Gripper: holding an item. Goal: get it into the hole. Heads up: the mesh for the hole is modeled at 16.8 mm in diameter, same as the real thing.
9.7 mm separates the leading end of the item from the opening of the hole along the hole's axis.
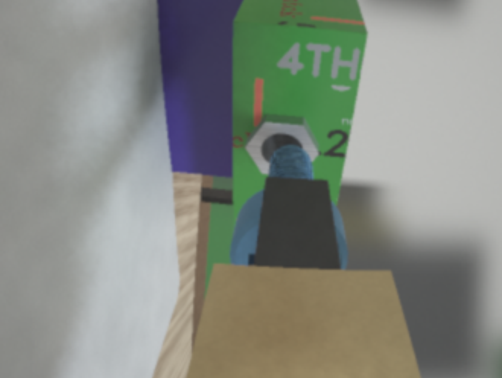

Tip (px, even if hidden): (290, 163)
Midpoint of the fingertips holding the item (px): (292, 242)
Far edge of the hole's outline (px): (280, 167)
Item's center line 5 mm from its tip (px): (290, 169)
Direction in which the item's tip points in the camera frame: [0.00, -0.36, 0.93]
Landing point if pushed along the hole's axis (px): (291, 148)
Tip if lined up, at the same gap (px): (280, 166)
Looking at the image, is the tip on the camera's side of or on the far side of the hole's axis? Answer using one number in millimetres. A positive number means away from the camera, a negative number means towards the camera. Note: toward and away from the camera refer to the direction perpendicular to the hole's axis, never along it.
-1.8
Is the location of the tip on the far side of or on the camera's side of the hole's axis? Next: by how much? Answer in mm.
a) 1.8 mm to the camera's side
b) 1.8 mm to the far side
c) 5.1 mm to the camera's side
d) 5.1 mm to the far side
a
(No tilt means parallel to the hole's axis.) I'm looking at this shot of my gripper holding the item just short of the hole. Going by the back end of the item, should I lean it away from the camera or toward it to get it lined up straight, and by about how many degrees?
Away from the camera, 14°
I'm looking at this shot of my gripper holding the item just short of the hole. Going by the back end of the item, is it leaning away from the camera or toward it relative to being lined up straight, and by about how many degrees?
Toward the camera, 14°
